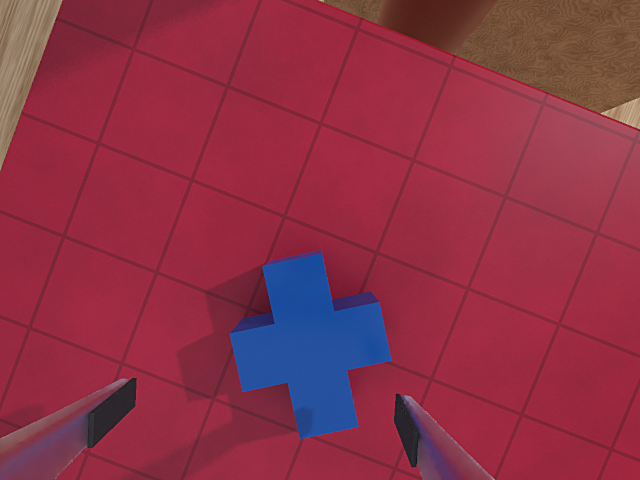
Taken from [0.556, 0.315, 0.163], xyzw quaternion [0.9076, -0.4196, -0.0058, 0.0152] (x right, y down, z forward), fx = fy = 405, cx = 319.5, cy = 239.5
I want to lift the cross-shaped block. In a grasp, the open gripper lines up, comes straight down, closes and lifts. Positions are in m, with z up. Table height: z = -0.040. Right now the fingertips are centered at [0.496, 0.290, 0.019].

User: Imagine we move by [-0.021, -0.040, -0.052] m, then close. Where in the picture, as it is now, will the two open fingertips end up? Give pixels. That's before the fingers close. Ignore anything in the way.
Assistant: [219, 434] and [408, 445]

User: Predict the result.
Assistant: The fingers miss it, and close on air.
